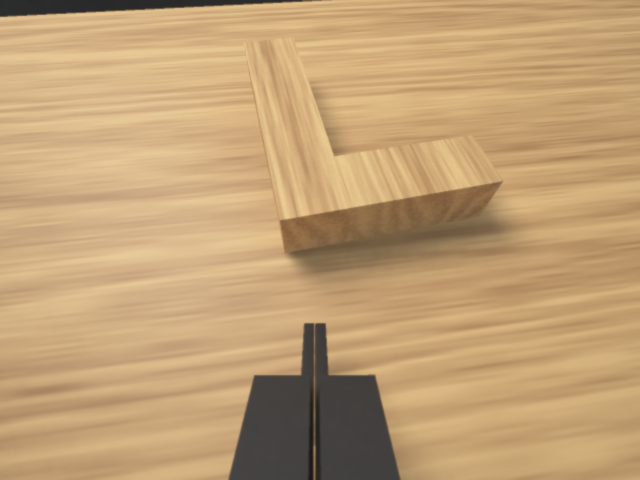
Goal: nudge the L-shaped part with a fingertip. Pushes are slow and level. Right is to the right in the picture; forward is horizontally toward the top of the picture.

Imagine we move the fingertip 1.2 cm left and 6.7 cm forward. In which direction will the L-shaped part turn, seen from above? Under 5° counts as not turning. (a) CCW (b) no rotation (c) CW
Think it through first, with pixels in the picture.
The push goes from [314, 337] to [290, 189].
In the picture, it goes mostly up.
The center of mass is at [327, 149].
The push's line passes left of the center of mass.
Pushing up, left of the center of mass, turns it clockwise.
Answer: c

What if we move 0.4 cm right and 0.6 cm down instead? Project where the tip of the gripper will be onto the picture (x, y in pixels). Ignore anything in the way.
[327, 342]

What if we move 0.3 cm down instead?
[314, 339]
